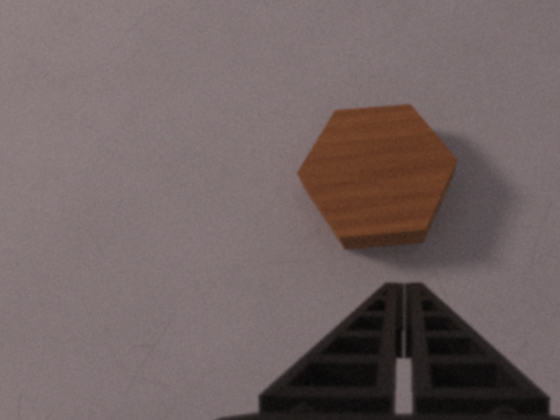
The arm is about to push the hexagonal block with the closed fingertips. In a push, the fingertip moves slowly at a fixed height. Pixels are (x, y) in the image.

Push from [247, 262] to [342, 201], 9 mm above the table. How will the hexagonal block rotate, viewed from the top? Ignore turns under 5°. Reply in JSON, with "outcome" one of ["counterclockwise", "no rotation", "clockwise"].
{"outcome": "no rotation"}
